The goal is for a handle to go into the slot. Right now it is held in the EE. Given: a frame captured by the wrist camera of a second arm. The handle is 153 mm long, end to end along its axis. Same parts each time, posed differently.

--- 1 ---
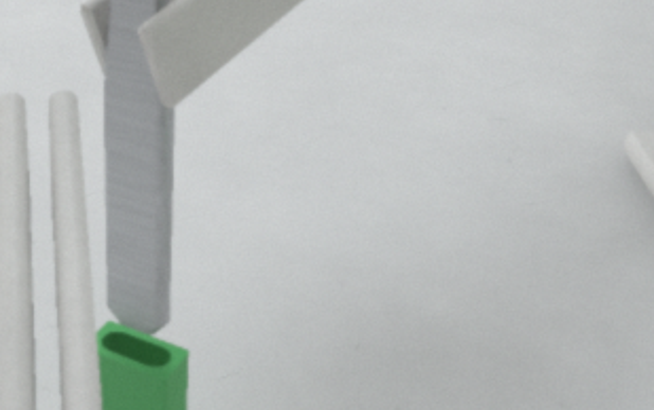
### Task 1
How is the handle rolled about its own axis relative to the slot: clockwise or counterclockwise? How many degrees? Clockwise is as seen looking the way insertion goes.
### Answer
0.0 degrees
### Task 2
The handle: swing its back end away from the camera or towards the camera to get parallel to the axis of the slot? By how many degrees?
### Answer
0.1 degrees away
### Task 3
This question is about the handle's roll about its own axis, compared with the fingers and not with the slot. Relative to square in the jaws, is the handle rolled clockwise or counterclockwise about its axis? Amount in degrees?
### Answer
19.5 degrees counterclockwise
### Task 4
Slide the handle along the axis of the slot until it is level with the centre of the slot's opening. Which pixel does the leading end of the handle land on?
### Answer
[138, 350]

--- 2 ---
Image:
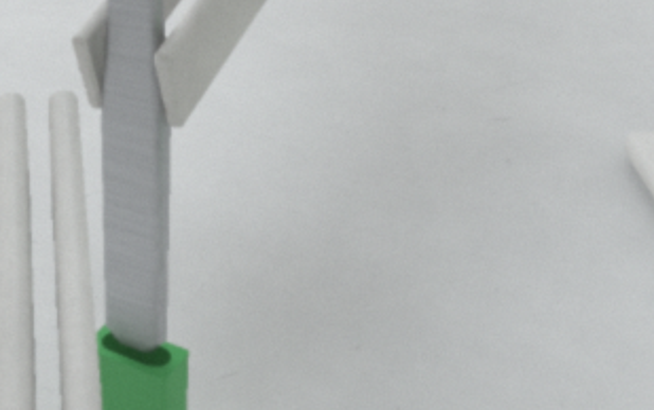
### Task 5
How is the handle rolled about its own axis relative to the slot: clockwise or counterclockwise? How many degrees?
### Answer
0.0 degrees
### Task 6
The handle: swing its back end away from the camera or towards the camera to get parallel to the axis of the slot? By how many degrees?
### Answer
0.0 degrees
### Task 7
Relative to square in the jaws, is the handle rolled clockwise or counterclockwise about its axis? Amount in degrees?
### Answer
0.0 degrees
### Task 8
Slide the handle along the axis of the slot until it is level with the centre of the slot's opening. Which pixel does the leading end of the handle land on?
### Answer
[135, 348]

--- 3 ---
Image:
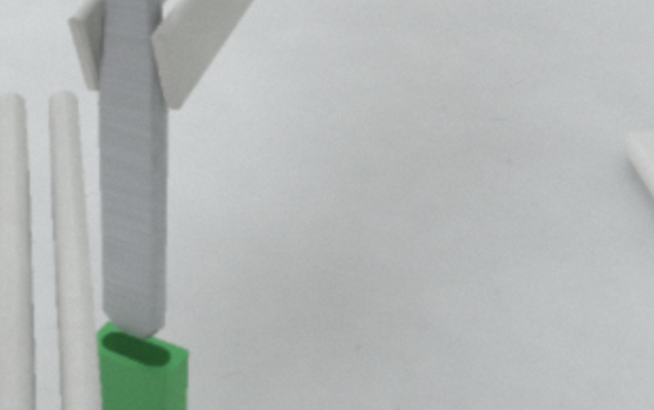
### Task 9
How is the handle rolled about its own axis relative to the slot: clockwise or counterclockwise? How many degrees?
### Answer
0.0 degrees
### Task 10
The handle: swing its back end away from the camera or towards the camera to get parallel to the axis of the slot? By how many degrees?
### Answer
0.1 degrees away
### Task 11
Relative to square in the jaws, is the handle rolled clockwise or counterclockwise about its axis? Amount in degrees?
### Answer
0.0 degrees
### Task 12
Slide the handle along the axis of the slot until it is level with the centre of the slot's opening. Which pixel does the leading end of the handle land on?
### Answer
[133, 348]

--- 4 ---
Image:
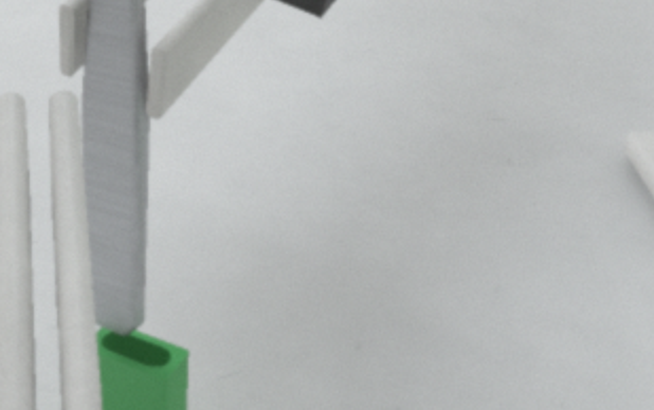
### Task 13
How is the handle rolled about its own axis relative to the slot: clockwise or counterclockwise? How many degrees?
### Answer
0.0 degrees
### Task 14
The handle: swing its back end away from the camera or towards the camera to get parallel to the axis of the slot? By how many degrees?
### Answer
1.2 degrees towards
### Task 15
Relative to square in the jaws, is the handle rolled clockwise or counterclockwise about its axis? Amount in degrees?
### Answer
0.0 degrees
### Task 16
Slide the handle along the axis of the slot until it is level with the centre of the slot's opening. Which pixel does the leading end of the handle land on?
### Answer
[113, 340]

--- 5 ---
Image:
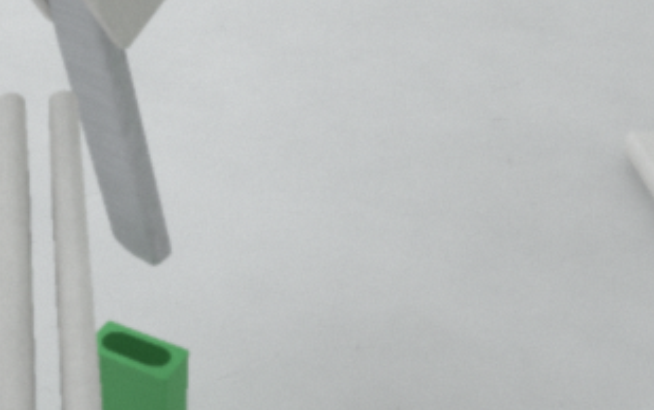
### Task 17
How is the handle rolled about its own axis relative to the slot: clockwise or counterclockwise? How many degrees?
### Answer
14.9 degrees clockwise
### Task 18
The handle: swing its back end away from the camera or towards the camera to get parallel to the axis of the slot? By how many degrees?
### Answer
12.6 degrees away
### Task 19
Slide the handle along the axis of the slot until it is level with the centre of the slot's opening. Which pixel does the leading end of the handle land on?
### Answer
[144, 351]

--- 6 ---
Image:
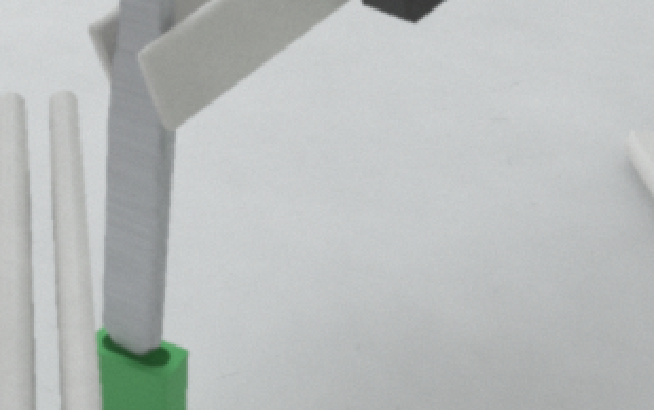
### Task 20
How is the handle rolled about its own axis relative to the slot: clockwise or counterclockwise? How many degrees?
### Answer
5.3 degrees clockwise
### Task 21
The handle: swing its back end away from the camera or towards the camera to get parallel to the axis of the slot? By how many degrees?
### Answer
1.0 degrees towards
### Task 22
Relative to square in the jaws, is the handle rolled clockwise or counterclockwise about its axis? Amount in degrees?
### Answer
20.5 degrees counterclockwise
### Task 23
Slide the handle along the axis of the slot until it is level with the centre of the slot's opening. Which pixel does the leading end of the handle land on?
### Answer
[130, 353]

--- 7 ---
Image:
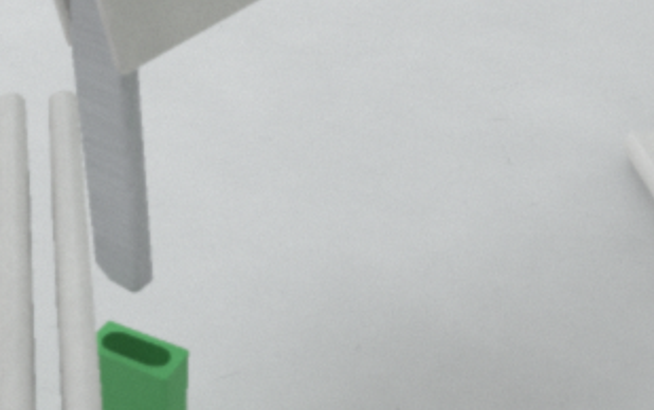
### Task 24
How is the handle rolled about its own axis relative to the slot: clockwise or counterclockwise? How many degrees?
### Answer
12.1 degrees clockwise
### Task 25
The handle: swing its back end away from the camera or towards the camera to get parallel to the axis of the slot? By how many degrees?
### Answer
5.3 degrees away
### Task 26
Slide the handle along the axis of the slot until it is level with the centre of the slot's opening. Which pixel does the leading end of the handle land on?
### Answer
[125, 340]

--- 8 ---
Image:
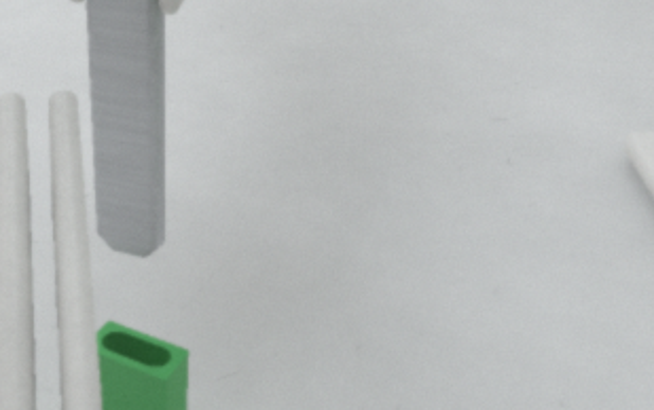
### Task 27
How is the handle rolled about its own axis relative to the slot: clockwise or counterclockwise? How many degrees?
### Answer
8.5 degrees counterclockwise
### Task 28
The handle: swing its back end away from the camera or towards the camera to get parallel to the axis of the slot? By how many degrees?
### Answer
3.7 degrees away
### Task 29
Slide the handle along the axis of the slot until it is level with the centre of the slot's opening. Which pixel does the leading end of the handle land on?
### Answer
[131, 345]
